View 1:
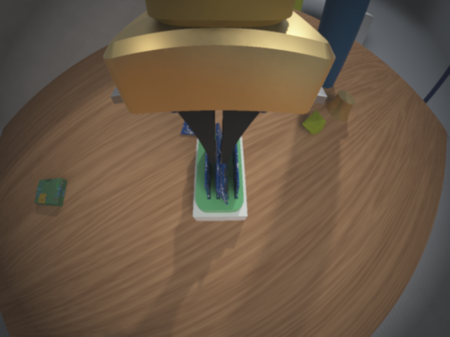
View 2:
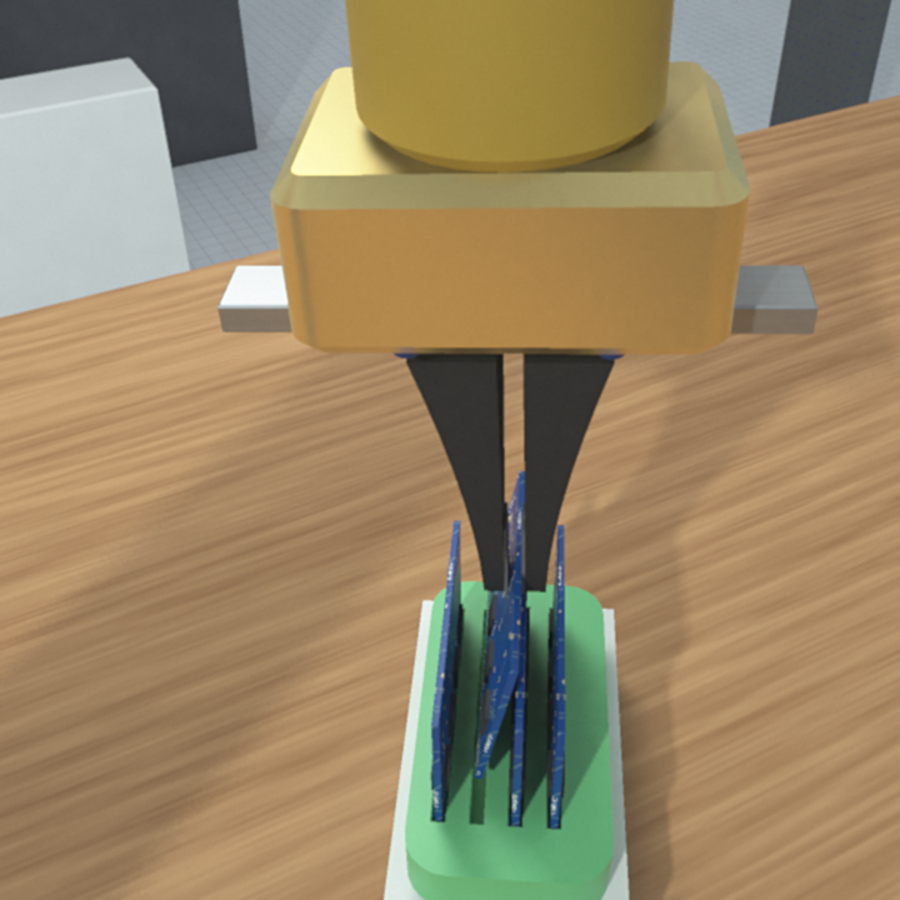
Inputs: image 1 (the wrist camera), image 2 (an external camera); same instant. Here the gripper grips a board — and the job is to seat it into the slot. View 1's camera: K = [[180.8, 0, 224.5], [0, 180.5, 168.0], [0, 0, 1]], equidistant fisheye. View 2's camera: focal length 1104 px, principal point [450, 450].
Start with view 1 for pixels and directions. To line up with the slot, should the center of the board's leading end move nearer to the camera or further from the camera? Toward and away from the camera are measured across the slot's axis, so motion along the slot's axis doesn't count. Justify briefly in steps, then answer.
View 1: bottom at [226, 173], slot at [226, 168]
View 2: bottom at [485, 669], slot at [484, 707]
Let g be the gap along the axis, d the offset away from view 1's camera, and s the offset to the right in view 1
s ≈ 0.4 mm
In view 1 it looks -4.8 mm out along the axis: 0.44 g + 0.9 d = -4.8
In view 2 it looks 8.8 mm out along the axis: 0.62 g - 0.78 d + 0.06 s = 8.8
Solving: g = 4.6 mm, d = -7.6 mm
=> further

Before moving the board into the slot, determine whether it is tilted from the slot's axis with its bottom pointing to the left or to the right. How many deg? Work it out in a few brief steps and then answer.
Bottom at [226, 173]
30 mm back along its center line: [219, 157]
If it were straight, that would be at [227, 157]
The difference has a component of 7.2 px to the left
At about 1.27 px/mm, that's 7.2 / 1.27 = 5.7 mm
Its upper end leans asin(5.7 / 30) = 11° that way, so its bottom points to the right
=> right, 11°

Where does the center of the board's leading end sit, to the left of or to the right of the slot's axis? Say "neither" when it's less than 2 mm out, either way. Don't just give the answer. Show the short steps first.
Bottom at [226, 173], slot at [226, 168]
Gap along the axis ≈ 4.6 mm
Pushed straight in, it lands at [226, 175]
Its miss has a component of 0.4 px to the right
Scale that way ≈ 1.03 px/mm
Offset = 0.4 / 1.03 = 0.4 mm
=> neither

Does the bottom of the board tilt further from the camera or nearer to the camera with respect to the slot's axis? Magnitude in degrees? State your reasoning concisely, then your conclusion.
Bottom at [226, 173]
30 mm back along its center line: [219, 157]
If it were straight, that would be at [227, 157]
The difference has a component of 0.3 px further from the camera
At about 1.1 px/mm, that's 0.3 / 1.1 = 0.3 mm
Its upper end leans asin(0.3 / 30) = 1° that way, so its bottom points nearer to the camera
=> nearer, 1°
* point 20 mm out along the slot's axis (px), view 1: [226, 158]
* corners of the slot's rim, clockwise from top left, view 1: [224, 141], [227, 141], [228, 198], [225, 198]
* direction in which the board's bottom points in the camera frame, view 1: [0.19, 0.44, 0.88]
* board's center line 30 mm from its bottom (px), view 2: [511, 584]
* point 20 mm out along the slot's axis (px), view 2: [484, 650]
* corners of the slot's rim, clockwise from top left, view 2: [484, 610], [496, 610], [483, 823], [469, 823]
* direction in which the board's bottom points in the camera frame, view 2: [-0.17, 0.75, 0.64]
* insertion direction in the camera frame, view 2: [0.01, 0.78, 0.62]
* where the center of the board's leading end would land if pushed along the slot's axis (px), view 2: [485, 681]

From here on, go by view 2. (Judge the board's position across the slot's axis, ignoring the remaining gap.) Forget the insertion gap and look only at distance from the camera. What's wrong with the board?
Too far from the camera.

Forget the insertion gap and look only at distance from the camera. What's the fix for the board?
Move it toward the camera.
